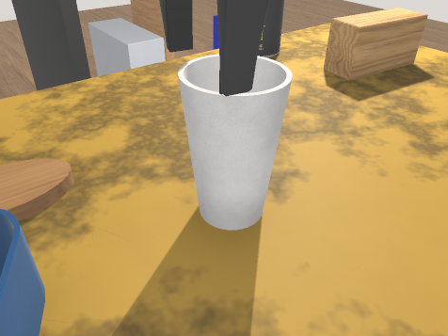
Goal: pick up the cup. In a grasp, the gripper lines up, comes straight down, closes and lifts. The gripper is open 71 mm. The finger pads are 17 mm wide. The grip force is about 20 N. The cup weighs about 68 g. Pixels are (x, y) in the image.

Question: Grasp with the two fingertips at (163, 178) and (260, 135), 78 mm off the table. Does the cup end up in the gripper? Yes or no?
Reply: No
